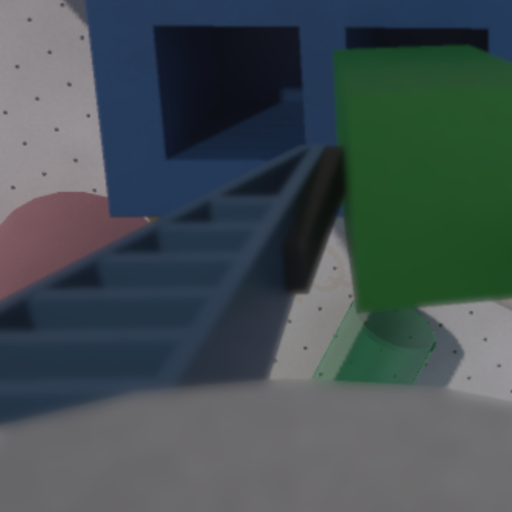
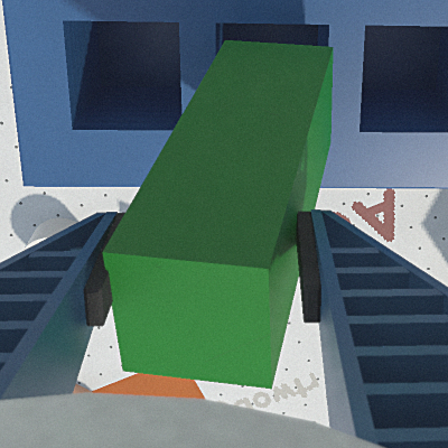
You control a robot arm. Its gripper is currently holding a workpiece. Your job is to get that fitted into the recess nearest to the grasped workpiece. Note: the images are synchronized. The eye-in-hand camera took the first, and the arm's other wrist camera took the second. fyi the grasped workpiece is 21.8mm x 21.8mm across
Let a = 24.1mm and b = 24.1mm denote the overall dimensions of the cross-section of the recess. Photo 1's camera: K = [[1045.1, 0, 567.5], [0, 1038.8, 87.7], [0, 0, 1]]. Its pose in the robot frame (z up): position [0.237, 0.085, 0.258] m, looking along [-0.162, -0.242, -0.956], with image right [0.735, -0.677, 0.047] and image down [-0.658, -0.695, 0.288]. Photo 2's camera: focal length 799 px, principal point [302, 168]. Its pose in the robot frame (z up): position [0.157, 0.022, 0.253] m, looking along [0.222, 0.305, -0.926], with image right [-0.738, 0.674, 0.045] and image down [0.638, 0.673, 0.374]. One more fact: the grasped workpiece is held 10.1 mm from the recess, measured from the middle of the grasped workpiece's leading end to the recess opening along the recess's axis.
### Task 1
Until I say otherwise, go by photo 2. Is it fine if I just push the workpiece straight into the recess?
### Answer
No. Tilt the workpiece's tail end 12° right and 10° to the near side, pivoting on its tip. Shift the workpiece 1 mm left. Then slide it straight in.
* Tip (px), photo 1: [404, 113]
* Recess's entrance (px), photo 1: [418, 95]
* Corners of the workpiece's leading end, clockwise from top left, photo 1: [332, 49], [468, 45], [472, 174], [338, 183]
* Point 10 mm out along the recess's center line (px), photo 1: [413, 113]
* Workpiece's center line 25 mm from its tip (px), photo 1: [419, 135]
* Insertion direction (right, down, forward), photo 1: [-0.05, -0.29, 0.96]
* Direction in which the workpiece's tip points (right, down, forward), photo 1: [-0.24, -0.10, 0.97]
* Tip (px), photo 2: [279, 92]
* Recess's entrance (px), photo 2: [272, 79]
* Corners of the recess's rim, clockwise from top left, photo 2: [215, 22], [329, 24], [325, 131], [217, 131]
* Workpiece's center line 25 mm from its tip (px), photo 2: [255, 155]
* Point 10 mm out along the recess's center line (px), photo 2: [272, 92]
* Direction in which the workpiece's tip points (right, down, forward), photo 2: [0.15, -0.53, 0.83]
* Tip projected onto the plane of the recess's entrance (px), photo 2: [278, 79]
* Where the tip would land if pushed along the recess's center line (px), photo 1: [410, 95]
